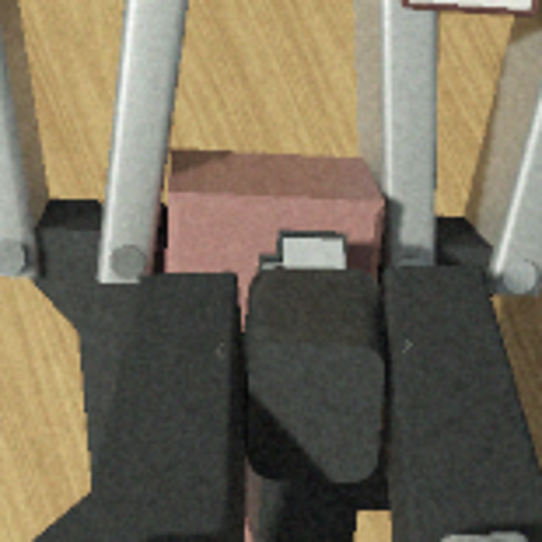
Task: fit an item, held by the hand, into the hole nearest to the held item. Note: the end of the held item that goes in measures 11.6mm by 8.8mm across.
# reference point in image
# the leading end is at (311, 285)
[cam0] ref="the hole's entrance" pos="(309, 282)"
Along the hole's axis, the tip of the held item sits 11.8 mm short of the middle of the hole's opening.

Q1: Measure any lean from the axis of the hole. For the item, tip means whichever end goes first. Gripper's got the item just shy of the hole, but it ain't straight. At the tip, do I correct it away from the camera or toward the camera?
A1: Toward
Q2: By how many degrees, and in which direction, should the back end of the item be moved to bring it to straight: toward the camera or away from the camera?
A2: 2°, away from the camera
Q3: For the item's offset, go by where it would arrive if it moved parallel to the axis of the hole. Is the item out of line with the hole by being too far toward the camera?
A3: Yes
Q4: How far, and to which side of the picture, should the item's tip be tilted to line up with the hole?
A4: 5° to the left
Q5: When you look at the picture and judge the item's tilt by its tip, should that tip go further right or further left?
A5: The tip should go further left.
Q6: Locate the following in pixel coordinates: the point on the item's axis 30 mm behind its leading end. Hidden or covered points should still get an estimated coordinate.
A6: (314, 401)
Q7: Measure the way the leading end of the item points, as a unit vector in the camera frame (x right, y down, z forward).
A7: [-0.02, -0.45, 0.89]
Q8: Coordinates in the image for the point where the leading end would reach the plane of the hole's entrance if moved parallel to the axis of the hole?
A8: (301, 250)
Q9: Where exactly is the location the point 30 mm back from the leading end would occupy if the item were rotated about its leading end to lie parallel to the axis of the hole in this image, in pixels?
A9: (342, 403)
